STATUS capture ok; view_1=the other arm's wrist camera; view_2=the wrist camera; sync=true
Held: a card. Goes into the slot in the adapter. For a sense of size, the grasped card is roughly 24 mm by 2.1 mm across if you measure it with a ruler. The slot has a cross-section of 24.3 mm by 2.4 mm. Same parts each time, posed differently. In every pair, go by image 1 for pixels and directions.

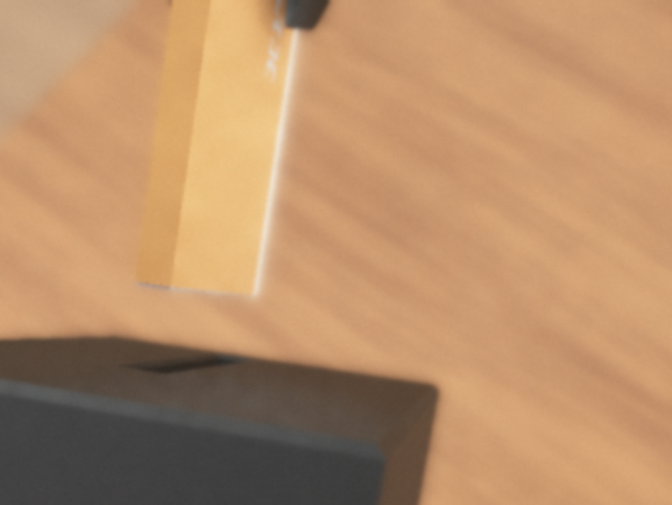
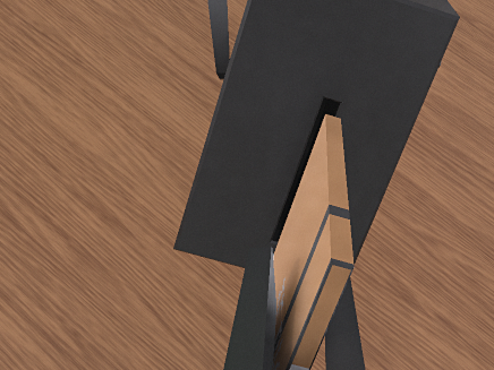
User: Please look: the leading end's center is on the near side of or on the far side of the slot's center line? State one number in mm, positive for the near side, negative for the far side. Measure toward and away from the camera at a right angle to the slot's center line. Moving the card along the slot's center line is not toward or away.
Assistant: 0.0
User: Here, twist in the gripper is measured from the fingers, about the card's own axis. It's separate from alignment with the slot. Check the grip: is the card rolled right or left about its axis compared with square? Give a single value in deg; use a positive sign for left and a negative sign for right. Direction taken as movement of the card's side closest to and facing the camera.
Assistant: +20
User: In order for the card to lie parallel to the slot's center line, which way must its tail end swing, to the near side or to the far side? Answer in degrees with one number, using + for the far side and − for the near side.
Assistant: 0

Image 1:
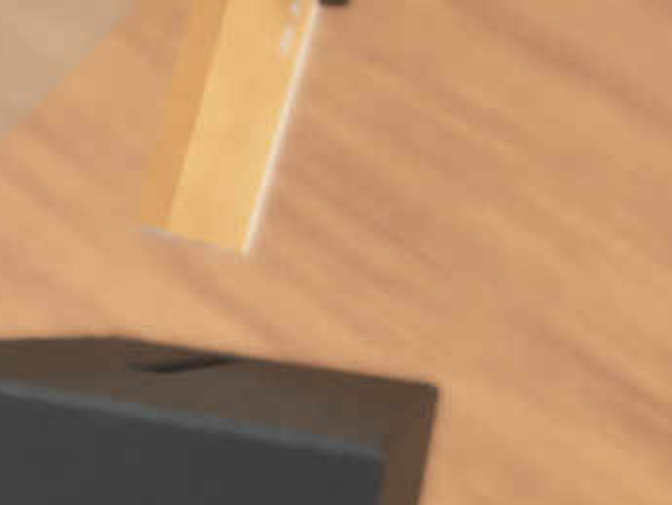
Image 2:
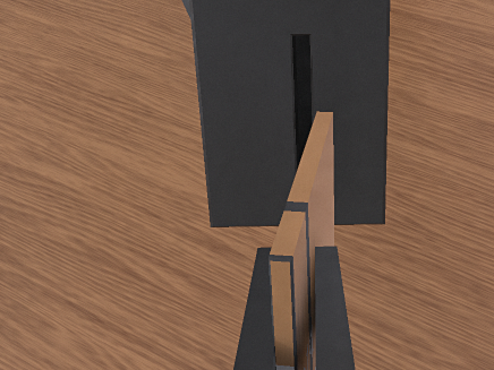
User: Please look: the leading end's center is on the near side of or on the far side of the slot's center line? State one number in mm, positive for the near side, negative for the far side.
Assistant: -8.2
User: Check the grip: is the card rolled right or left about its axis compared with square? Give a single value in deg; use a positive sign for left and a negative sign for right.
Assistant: 0
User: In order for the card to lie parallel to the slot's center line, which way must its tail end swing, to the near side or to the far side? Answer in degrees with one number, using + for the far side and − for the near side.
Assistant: +2
